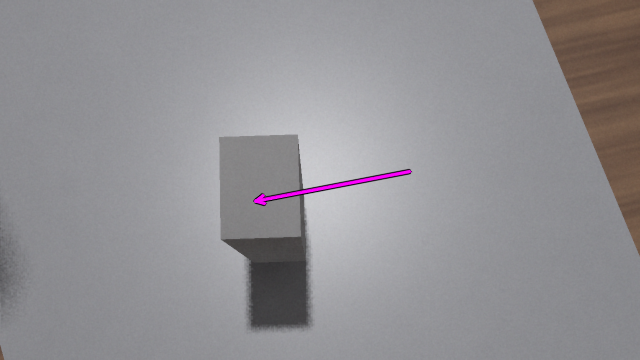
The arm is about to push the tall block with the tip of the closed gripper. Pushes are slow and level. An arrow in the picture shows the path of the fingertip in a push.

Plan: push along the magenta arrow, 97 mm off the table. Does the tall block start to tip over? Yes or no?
Yes
